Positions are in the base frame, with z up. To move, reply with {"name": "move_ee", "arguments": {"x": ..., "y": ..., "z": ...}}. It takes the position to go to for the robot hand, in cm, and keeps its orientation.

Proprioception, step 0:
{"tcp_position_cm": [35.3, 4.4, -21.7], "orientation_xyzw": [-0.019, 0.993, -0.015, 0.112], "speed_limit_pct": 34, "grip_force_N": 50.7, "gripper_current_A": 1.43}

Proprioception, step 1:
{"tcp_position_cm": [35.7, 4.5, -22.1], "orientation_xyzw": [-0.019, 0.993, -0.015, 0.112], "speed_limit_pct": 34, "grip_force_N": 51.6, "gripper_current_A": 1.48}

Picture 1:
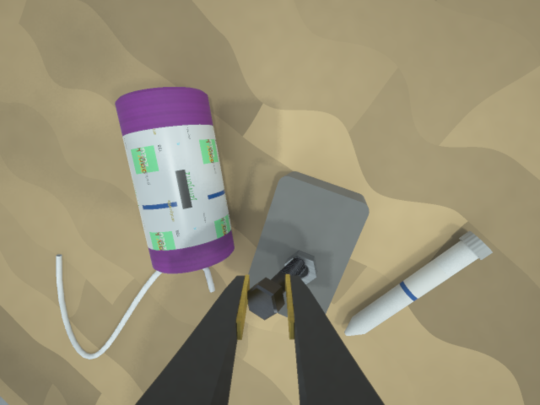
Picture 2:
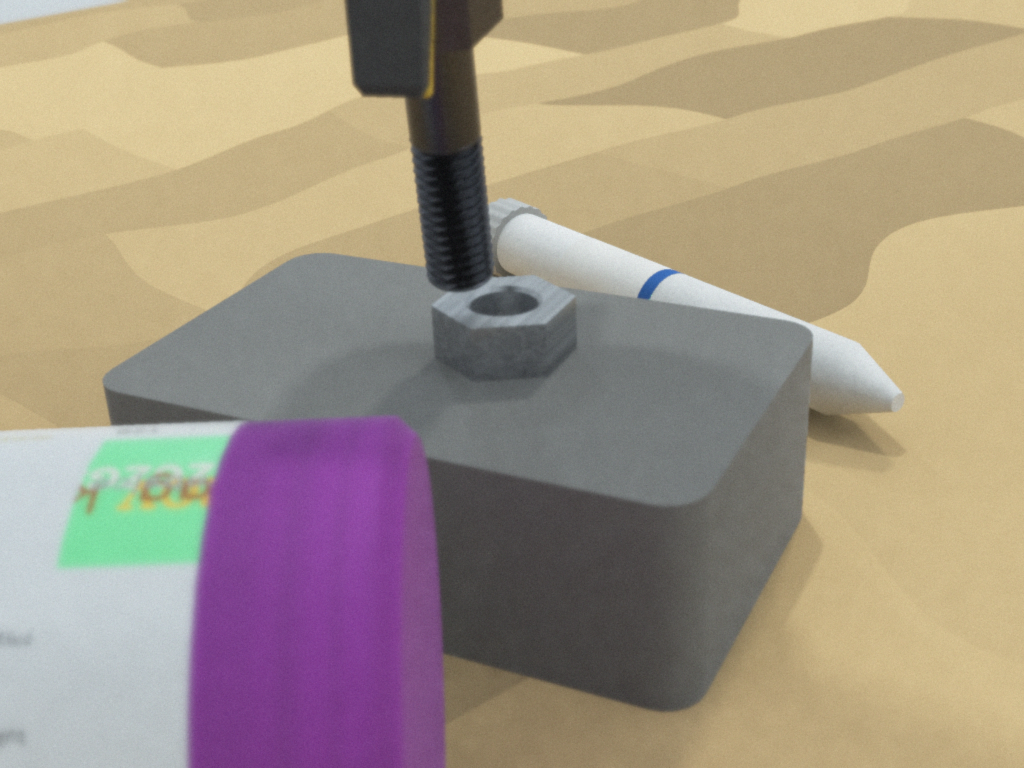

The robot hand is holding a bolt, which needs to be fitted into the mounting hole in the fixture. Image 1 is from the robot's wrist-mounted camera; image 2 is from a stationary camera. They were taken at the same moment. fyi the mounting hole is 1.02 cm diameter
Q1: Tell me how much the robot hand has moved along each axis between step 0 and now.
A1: [0.4, 0.1, -0.4]

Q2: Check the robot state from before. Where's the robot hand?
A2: [35.7, 4.5, -22.1]

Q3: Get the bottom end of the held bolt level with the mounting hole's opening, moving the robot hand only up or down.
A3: {"name": "move_ee", "arguments": {"x": 35.7, "y": 4.5, "z": -22.5}}

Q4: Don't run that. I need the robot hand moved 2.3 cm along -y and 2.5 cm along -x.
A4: {"name": "move_ee", "arguments": {"x": 33.2, "y": 2.2, "z": -22.1}}
